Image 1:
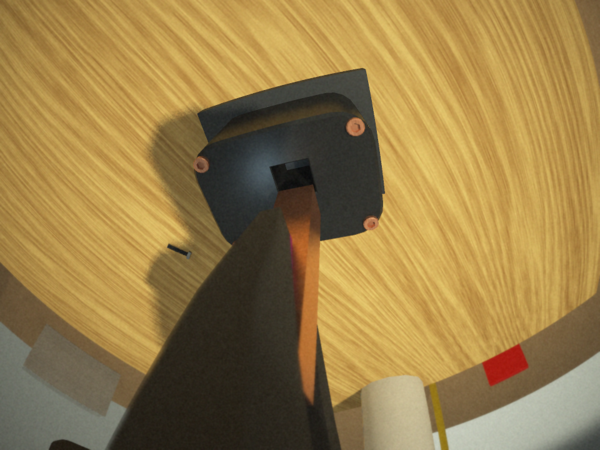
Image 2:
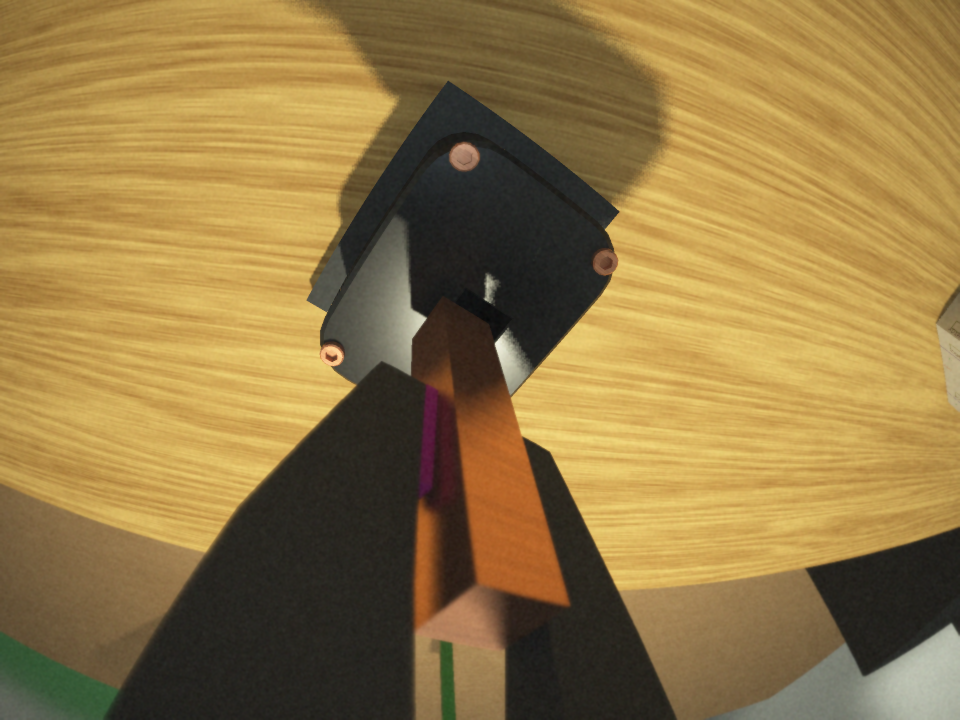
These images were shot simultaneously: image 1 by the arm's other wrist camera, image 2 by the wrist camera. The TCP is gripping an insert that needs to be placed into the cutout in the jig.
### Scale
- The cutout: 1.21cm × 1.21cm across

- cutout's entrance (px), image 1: [294, 179]
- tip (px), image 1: [299, 203]
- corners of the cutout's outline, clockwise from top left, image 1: [270, 167], [307, 159], [316, 192], [281, 199]
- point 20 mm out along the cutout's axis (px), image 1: [289, 213]
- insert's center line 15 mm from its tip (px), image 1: [295, 230]
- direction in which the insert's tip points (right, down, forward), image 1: [0.07, -0.55, 0.83]
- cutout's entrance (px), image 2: [472, 326]
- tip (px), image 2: [450, 331]
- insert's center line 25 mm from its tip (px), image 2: [460, 406]
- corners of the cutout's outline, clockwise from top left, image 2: [465, 289], [512, 319], [478, 360], [433, 333]
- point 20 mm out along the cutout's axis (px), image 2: [478, 377]
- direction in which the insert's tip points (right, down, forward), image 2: [-0.11, -0.51, 0.85]
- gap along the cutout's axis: 0.0066 m
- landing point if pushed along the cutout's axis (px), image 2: [449, 317]
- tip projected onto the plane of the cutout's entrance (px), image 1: [300, 193]

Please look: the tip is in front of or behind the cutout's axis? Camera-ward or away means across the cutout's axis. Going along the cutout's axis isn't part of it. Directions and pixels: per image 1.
behind

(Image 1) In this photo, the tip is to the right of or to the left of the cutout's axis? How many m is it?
0.0026 m right

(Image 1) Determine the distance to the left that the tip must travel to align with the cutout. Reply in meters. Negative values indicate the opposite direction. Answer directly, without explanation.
0.0026

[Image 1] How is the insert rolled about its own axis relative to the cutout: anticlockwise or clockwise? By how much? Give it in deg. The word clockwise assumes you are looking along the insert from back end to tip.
0°

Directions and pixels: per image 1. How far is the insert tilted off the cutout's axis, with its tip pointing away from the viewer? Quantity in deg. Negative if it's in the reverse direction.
1

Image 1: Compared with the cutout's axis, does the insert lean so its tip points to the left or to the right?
right

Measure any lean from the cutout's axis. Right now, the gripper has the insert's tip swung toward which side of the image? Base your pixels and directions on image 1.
Right

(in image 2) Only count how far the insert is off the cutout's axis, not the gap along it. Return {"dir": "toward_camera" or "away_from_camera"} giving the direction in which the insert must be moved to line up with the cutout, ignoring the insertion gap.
{"dir": "away_from_camera"}

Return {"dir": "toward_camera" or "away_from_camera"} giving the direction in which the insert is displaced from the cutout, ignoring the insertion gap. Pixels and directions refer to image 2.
{"dir": "toward_camera"}
